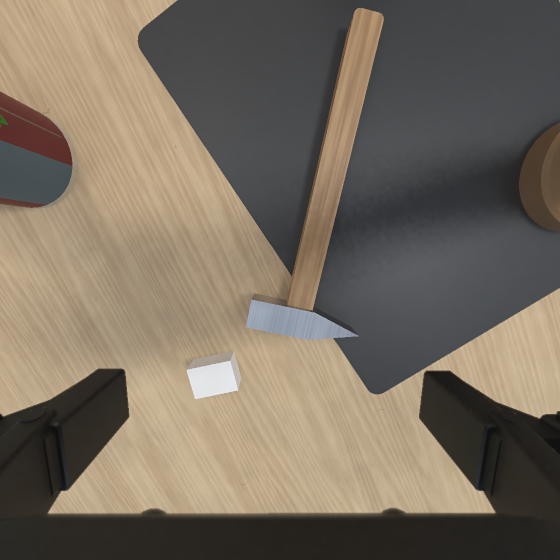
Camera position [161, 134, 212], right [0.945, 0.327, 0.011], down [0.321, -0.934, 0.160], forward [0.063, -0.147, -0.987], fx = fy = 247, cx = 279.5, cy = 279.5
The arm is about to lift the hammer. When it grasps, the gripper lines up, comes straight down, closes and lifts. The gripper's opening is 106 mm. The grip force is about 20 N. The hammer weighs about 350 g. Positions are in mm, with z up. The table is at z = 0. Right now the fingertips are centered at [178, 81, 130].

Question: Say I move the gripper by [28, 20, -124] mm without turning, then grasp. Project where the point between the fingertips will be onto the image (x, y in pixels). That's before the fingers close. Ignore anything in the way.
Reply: [315, 294]

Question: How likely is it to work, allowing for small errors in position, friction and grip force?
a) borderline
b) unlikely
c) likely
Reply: a

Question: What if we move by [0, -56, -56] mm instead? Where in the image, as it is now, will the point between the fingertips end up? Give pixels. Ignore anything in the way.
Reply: [247, 415]

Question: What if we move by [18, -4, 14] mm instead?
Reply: [326, 451]

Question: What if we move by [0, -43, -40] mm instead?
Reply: [250, 417]

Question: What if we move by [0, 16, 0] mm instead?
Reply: [290, 354]
